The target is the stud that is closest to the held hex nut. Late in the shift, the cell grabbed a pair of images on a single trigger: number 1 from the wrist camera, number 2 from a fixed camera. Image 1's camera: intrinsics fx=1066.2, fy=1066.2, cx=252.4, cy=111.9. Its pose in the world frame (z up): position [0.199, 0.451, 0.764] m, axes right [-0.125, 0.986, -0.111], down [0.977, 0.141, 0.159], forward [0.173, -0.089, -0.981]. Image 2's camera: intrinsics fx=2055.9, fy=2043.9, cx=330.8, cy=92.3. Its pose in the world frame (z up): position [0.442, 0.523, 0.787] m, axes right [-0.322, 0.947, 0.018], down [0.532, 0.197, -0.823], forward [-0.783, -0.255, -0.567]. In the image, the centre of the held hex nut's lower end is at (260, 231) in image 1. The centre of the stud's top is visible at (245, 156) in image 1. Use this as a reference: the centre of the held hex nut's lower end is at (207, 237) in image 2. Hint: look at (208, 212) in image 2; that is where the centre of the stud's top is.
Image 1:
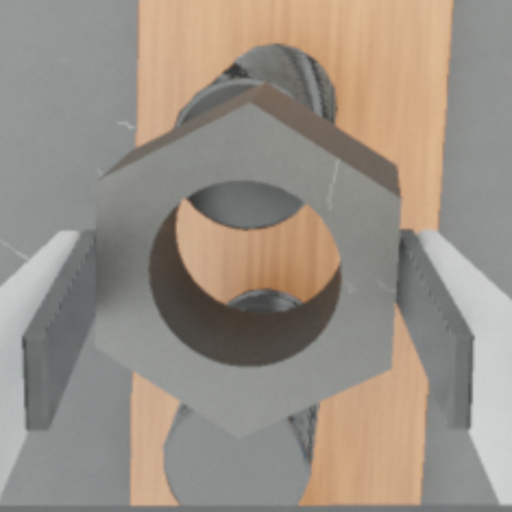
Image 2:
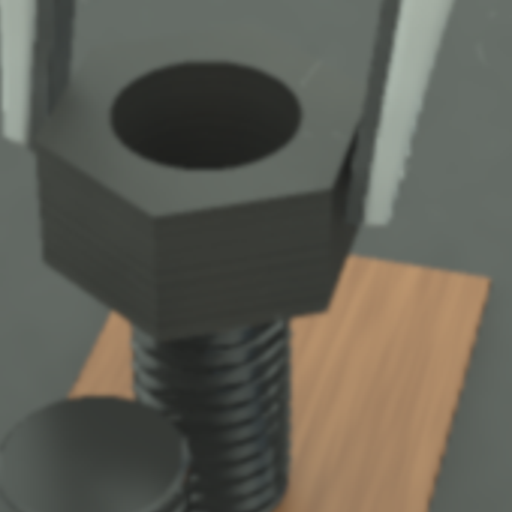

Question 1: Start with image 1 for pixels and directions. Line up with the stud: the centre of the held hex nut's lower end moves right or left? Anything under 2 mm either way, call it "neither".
Left
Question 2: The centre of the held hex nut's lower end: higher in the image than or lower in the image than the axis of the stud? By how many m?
Lower, 0.0103 m
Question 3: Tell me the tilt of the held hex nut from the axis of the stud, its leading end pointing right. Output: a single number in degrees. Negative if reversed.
0
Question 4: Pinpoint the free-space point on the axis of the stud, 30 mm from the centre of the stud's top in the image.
(216, 206)
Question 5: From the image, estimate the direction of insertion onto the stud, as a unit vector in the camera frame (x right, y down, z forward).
[0.11, -0.16, 0.98]
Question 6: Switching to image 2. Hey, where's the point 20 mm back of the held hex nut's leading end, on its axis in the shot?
(206, 116)
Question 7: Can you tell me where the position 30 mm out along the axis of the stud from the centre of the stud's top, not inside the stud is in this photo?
(205, 32)
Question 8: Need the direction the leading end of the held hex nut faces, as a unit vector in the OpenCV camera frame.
[-0.02, 0.82, 0.57]
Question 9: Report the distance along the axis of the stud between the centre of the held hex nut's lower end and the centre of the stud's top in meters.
0.0040 m
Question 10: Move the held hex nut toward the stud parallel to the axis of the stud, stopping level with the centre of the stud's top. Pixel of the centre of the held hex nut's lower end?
(208, 260)
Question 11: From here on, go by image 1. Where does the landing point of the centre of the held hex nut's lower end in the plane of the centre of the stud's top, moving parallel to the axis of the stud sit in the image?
(263, 224)
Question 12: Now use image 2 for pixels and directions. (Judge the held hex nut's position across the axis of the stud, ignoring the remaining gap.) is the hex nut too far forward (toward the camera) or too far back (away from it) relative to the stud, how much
too far forward, 10.6 mm
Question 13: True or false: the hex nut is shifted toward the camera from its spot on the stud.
True
